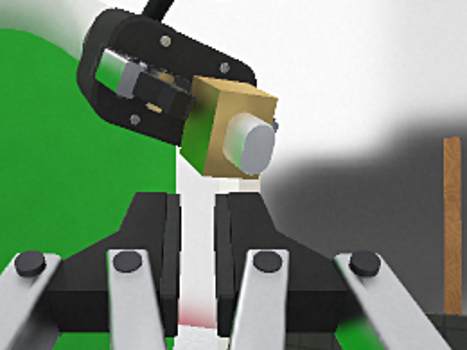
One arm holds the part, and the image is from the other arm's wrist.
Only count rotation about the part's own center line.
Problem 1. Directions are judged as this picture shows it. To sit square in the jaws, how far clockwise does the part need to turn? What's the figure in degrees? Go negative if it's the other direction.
+13.3

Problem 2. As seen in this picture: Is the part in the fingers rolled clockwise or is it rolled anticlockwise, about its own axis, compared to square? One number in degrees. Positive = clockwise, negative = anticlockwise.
-13.3

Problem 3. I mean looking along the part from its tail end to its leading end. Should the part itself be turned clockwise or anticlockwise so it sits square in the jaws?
anticlockwise
